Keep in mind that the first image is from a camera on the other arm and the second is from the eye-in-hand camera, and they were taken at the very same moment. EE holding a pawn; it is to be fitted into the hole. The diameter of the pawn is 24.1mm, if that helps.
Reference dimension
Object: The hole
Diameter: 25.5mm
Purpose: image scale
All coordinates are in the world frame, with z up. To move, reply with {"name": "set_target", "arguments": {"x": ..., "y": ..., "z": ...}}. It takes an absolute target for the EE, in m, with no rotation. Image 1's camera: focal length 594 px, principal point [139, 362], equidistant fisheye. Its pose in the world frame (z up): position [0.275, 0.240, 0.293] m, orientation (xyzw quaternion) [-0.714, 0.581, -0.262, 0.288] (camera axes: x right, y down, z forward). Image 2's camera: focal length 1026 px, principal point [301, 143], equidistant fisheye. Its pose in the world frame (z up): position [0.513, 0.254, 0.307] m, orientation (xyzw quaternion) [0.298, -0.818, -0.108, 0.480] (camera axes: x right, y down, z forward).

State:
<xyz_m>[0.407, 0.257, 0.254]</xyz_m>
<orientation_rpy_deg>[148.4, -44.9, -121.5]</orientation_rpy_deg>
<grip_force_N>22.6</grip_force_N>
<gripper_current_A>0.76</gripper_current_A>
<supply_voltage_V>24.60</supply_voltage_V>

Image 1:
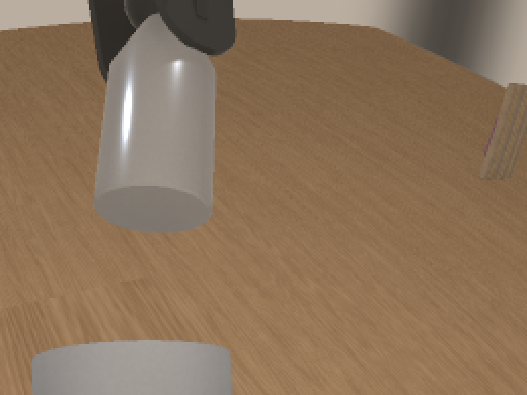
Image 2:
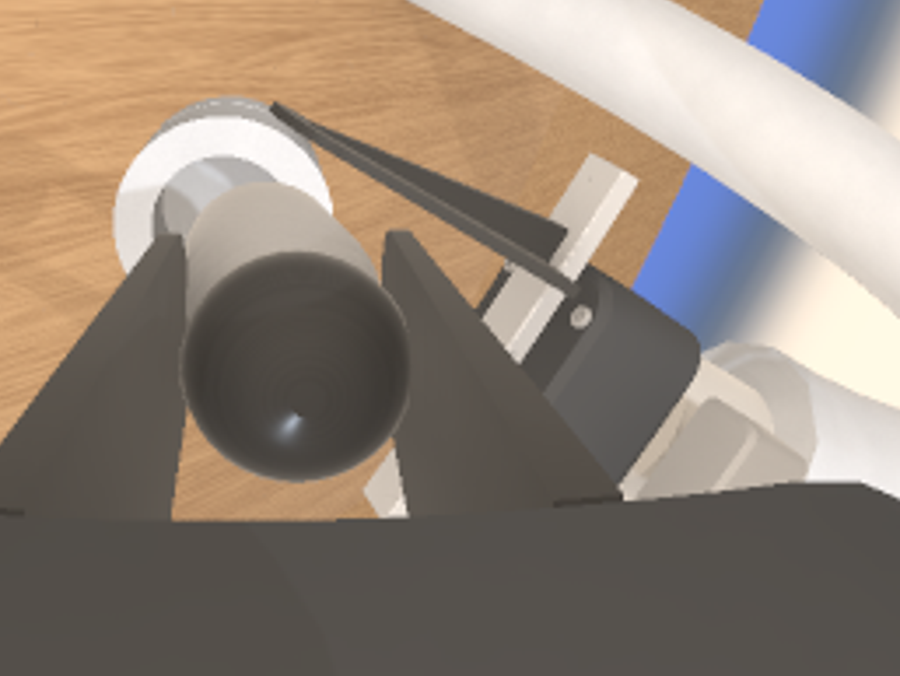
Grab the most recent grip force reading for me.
22.6 N

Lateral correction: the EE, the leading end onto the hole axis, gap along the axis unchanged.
{"name": "set_target", "arguments": {"x": 0.409, "y": 0.262, "z": 0.249}}

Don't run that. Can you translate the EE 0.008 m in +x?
{"name": "set_target", "arguments": {"x": 0.415, "y": 0.257, "z": 0.254}}
